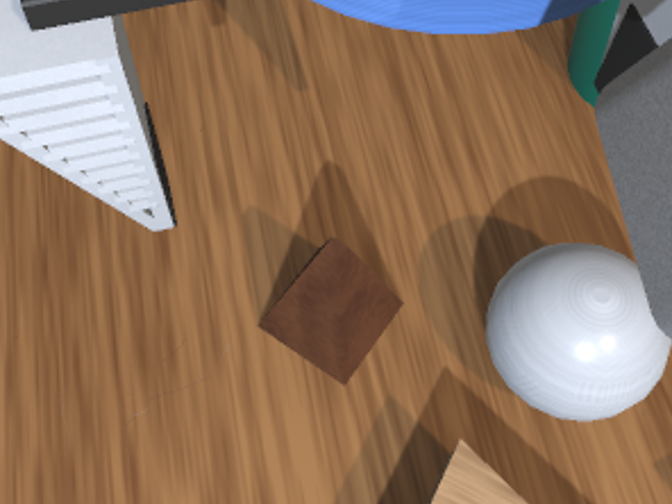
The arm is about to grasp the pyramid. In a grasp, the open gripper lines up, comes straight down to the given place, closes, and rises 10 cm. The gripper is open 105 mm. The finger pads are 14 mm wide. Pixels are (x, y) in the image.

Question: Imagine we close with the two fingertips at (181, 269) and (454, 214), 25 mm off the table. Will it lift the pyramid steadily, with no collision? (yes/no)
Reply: no
